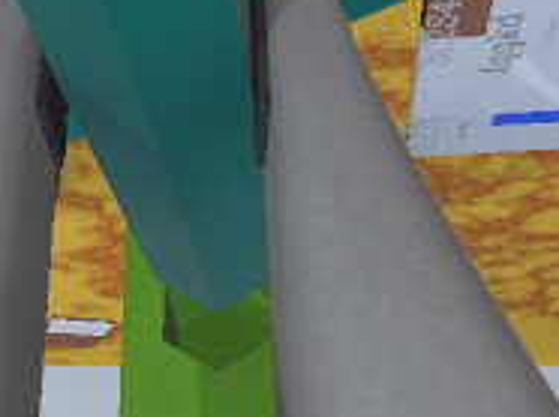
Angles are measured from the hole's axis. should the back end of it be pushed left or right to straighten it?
right
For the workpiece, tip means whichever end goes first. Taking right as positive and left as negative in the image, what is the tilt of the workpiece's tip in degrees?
3°
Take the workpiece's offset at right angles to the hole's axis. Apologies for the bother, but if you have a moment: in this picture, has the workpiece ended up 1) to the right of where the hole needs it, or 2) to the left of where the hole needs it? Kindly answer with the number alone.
1
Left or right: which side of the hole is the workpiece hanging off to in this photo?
right
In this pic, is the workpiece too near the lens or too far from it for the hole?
Too far
